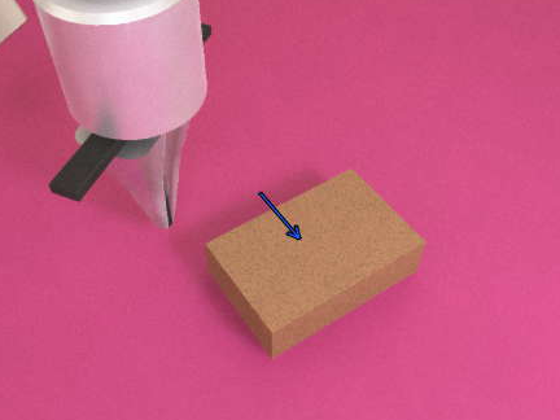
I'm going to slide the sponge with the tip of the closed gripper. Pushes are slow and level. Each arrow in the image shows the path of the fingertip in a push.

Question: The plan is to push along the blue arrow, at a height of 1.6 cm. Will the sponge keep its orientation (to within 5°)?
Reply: Yes.
